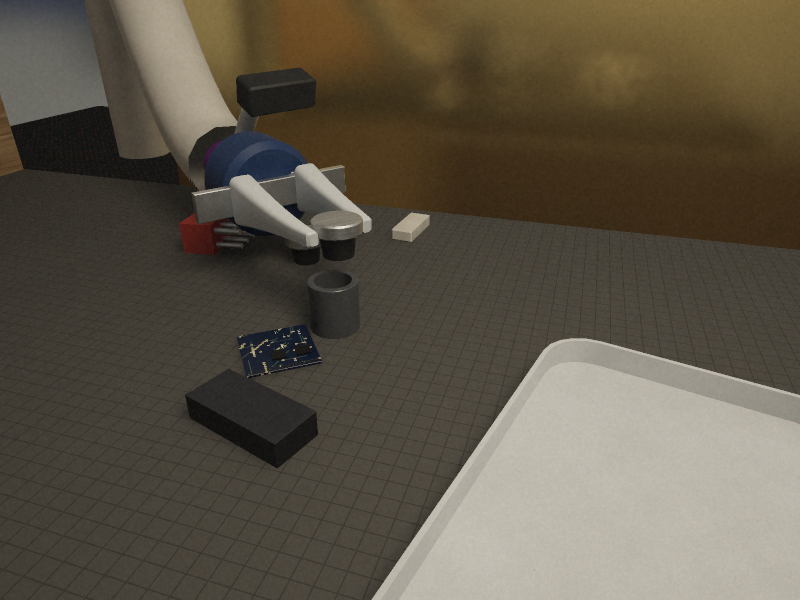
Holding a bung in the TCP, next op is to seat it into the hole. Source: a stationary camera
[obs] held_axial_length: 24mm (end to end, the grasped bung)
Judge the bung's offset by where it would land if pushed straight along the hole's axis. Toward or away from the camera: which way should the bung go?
Toward the camera
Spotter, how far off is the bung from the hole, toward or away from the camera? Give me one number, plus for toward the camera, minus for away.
-15.7 mm
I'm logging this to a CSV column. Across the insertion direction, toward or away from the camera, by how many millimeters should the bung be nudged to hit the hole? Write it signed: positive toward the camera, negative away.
15.7
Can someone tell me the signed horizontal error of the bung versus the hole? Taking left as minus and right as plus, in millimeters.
+4.5 mm
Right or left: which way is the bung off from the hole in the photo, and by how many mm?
Right, 4.5 mm
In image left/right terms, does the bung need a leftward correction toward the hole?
Yes
